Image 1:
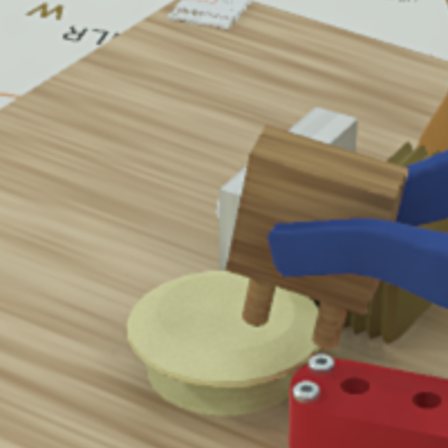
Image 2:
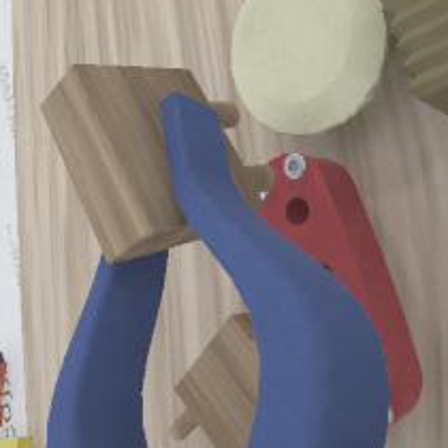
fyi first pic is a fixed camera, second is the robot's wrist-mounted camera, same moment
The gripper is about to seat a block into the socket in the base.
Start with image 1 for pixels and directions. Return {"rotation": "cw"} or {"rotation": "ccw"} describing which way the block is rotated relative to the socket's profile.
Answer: {"rotation": "ccw"}
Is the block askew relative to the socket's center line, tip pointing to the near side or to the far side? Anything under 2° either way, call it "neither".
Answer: far side
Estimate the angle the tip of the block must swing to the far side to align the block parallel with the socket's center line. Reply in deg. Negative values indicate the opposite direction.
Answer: -4
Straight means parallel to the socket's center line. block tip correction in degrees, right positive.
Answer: 9
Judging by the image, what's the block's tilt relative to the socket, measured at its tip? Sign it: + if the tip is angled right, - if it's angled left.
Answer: -9°
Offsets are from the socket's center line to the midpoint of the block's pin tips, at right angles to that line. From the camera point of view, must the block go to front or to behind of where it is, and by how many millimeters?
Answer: To front, 7.3 mm
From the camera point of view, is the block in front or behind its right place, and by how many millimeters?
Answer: Behind, 7.3 mm
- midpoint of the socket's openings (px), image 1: [390, 393]
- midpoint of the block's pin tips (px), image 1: [289, 330]
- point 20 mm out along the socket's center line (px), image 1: [394, 323]
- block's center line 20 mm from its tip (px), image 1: [305, 264]
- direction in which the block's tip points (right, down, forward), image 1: [-0.16, 0.73, 0.67]
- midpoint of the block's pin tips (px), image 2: [247, 145]
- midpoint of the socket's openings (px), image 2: [309, 244]
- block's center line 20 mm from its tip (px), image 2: [195, 151]
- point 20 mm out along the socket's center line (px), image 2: [262, 246]
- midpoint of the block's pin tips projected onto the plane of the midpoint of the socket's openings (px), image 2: [275, 150]
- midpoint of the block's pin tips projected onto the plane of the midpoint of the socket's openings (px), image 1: [288, 371]
